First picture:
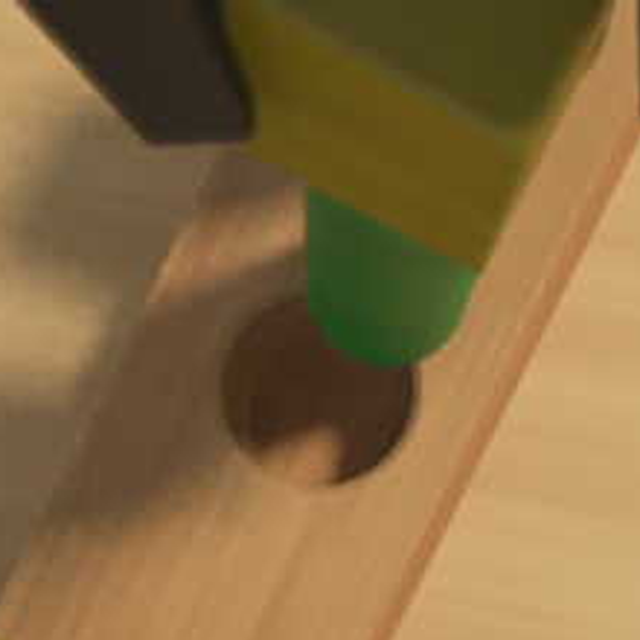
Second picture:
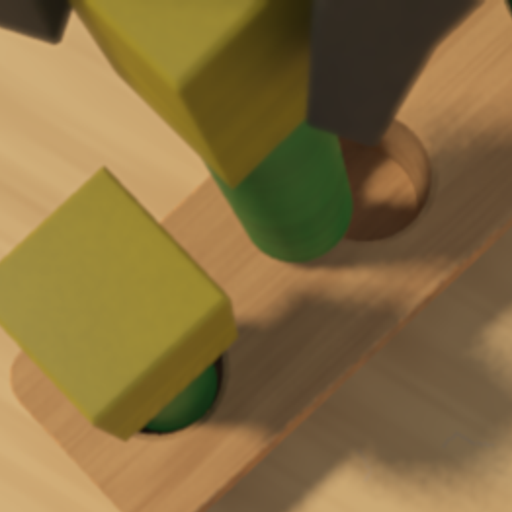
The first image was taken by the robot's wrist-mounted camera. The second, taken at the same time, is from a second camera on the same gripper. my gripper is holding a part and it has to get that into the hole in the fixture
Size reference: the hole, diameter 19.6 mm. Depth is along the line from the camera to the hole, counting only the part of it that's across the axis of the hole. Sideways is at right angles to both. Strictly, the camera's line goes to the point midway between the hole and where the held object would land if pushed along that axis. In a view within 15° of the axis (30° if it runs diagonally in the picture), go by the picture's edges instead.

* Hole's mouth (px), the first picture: [315, 388]
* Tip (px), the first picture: [386, 285]
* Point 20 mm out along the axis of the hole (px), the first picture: [278, 340]
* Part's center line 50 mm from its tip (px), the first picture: [429, 54]
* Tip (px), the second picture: [297, 209]
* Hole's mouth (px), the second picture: [365, 174]
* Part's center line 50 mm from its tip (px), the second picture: [224, 33]
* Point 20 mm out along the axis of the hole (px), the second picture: [380, 121]
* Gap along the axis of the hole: 3 mm
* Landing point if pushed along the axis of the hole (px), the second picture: [296, 215]
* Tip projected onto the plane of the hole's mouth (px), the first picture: [389, 294]
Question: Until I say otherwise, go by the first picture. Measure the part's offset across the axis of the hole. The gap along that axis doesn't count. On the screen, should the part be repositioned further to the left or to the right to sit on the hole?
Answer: It should be repositioned further to the left.
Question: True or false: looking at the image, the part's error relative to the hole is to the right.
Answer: True
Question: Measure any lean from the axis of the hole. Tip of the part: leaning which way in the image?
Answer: Left
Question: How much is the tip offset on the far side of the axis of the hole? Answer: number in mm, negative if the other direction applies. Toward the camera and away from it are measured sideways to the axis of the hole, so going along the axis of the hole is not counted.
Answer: 4
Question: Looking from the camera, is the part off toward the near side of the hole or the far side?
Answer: Far side
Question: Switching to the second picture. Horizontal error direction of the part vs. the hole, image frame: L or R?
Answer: L
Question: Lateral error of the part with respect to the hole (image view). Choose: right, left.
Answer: Left
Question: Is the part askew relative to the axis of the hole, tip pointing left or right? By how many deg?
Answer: Right, 10°
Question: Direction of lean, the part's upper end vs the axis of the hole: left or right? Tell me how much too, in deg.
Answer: Left, 10°
